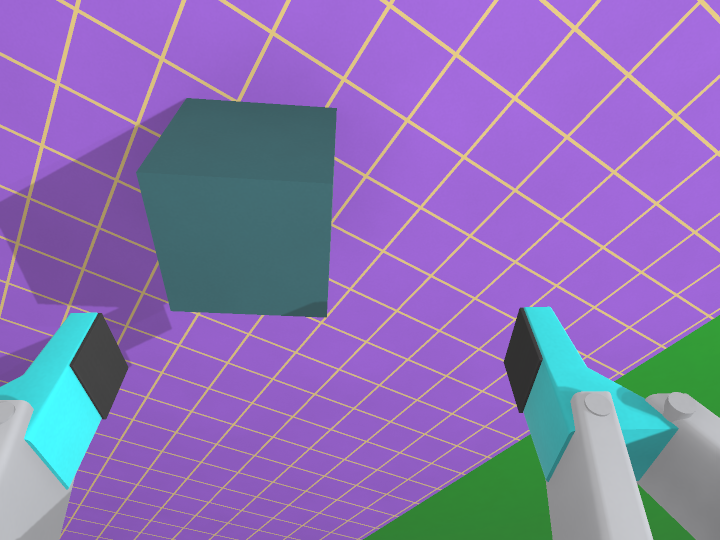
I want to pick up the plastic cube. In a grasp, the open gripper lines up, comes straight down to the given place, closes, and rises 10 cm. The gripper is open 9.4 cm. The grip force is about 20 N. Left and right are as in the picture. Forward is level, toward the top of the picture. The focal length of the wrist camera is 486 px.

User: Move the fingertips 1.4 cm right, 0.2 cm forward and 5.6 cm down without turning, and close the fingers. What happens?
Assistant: A finger hits the plastic cube on the way in.

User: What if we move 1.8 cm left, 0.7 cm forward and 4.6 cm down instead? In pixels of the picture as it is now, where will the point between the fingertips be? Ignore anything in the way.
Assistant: [262, 209]

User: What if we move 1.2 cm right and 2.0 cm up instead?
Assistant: [367, 408]

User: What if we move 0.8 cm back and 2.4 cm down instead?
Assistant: [320, 294]

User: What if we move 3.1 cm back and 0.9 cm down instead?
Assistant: [323, 387]
